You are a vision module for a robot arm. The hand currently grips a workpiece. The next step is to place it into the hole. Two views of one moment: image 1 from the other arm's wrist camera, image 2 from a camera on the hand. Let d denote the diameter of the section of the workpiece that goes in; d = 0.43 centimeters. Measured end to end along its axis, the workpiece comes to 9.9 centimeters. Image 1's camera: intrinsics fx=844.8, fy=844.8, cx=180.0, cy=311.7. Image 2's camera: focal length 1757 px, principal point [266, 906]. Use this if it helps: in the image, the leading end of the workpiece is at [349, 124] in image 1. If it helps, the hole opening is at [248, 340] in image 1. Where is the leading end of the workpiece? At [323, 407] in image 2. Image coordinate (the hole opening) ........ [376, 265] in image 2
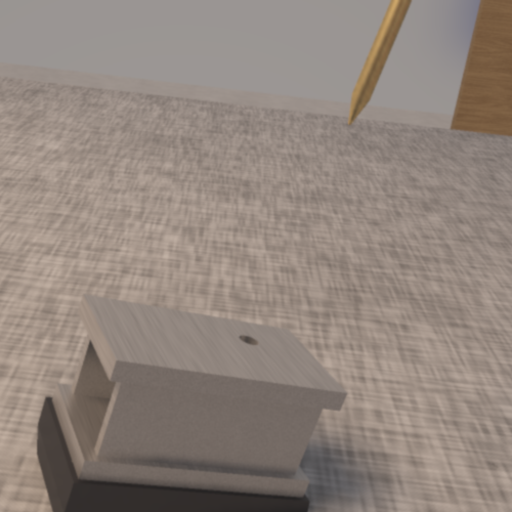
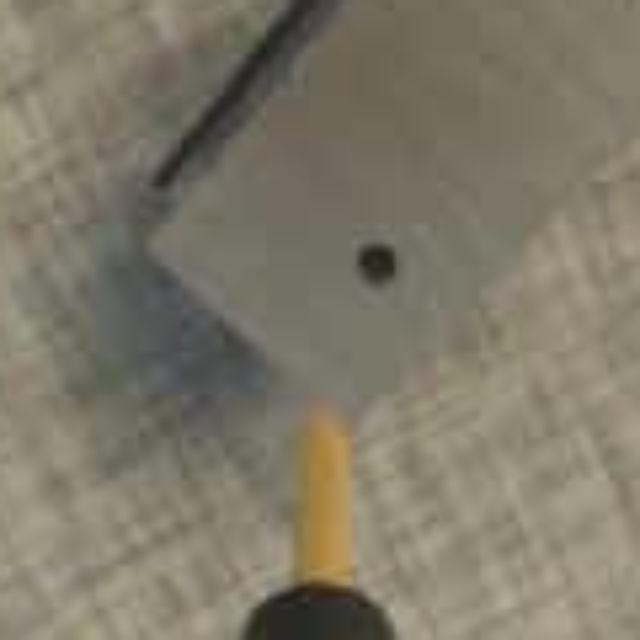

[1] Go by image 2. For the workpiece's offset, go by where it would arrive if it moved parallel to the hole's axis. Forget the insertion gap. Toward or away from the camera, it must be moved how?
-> Away from the camera
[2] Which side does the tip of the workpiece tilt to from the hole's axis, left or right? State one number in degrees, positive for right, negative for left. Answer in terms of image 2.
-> 0
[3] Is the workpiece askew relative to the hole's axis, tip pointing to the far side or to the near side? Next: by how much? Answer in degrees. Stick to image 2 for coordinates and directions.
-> 8 deg to the near side
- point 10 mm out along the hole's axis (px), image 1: [261, 305]
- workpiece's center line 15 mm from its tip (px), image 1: [376, 60]
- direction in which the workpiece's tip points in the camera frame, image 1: [-0.36, 0.91, 0.22]
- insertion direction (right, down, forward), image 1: [-0.30, 0.89, 0.34]
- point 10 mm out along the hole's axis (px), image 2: [377, 291]
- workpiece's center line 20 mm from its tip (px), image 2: [321, 520]
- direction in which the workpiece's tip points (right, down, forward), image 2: [0.03, -0.70, 0.71]
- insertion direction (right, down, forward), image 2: [0.04, -0.60, 0.80]
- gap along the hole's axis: 59.4 mm
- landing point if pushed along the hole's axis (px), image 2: [331, 230]
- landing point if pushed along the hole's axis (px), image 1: [261, 353]
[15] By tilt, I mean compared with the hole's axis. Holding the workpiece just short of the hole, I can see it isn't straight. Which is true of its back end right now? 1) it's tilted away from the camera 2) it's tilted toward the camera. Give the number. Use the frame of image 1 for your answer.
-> 1
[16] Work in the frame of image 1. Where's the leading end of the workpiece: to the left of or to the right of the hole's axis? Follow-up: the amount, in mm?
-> 4.2 mm right
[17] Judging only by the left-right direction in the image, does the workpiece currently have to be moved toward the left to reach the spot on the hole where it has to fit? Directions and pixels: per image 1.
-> Yes
